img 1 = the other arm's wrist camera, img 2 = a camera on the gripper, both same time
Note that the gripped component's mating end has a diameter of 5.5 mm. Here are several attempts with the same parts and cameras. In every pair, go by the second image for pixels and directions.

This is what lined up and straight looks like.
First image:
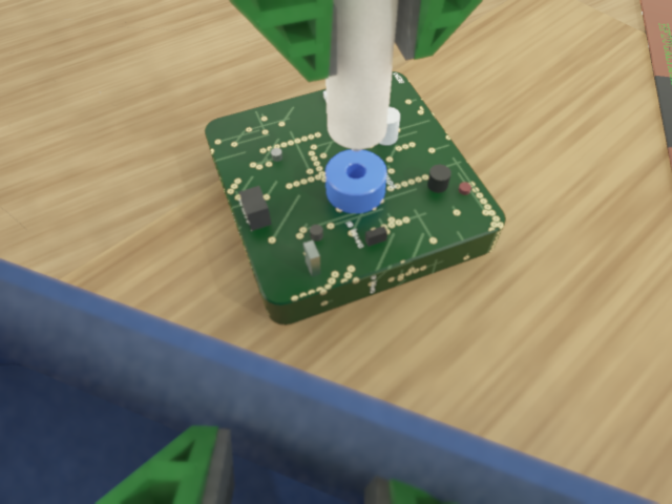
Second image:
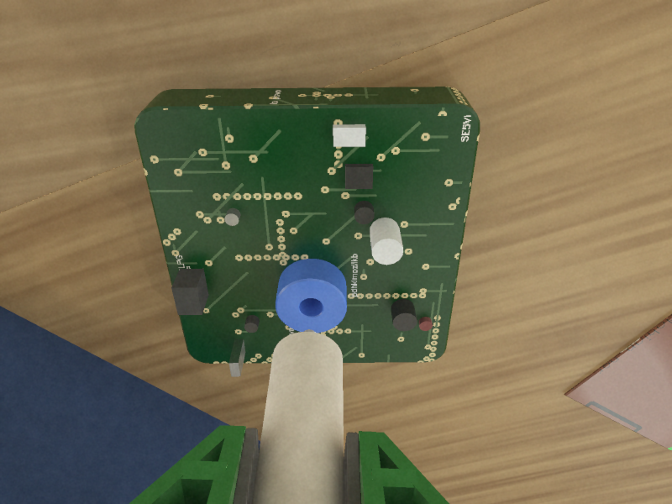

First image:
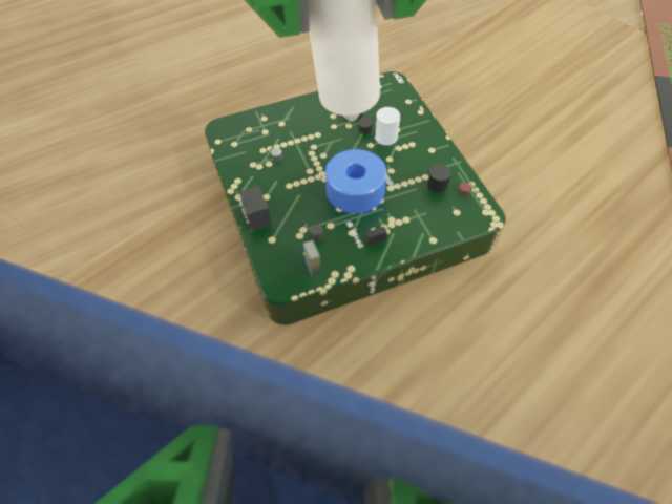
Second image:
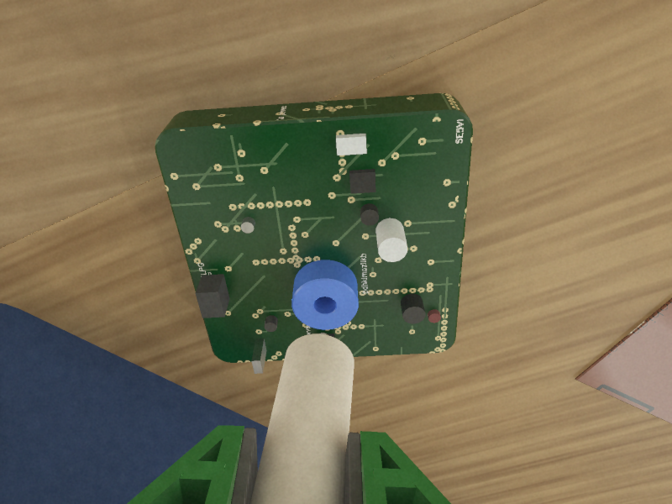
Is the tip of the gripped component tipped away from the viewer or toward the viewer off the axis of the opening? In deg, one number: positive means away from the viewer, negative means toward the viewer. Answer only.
+2
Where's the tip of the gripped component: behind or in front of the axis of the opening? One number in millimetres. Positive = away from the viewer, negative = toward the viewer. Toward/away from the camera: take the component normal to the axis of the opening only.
-4.2
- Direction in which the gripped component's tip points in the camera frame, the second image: [0.08, -0.53, 0.84]

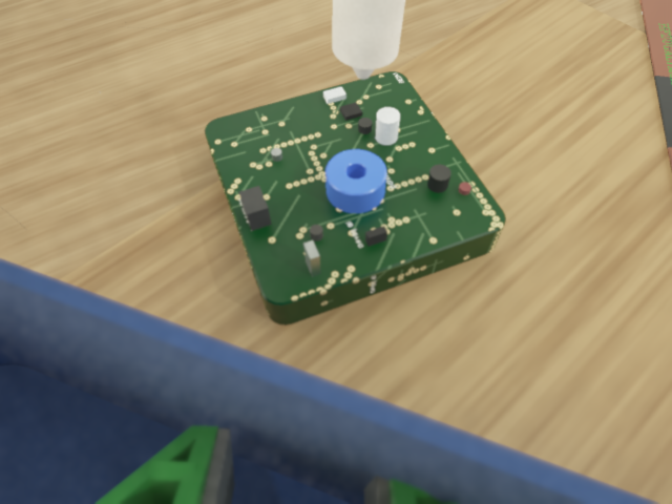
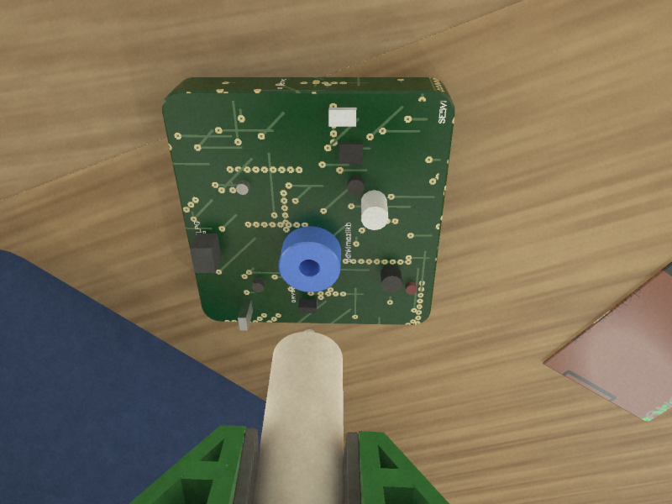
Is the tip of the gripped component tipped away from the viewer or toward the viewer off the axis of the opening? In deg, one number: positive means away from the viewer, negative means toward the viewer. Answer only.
0
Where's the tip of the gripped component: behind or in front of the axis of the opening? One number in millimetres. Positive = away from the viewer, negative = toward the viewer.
-3.2
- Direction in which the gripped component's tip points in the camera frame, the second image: [0.00, -0.56, 0.83]

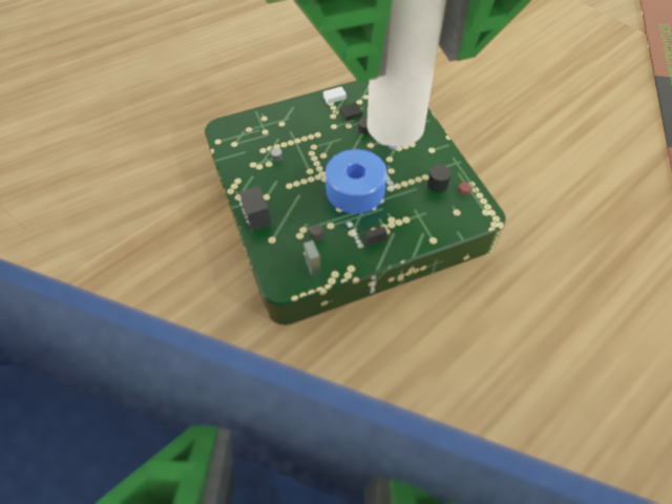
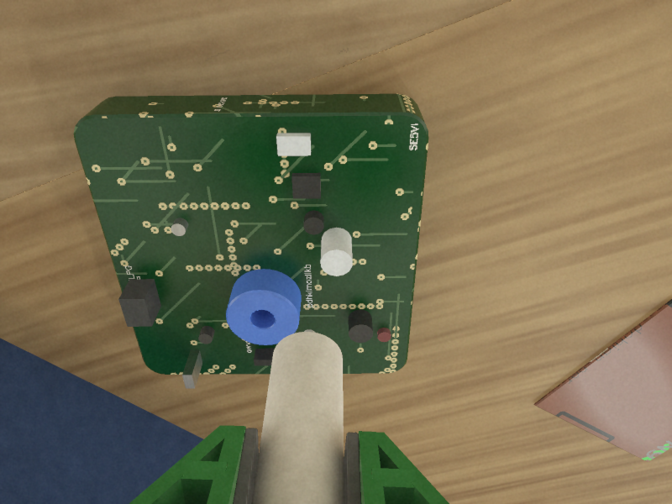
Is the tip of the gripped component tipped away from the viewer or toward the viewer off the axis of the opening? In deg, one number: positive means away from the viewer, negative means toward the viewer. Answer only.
0
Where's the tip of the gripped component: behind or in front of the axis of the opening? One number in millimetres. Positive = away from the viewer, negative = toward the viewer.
-2.0
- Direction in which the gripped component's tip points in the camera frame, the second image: [0.00, -0.56, 0.83]
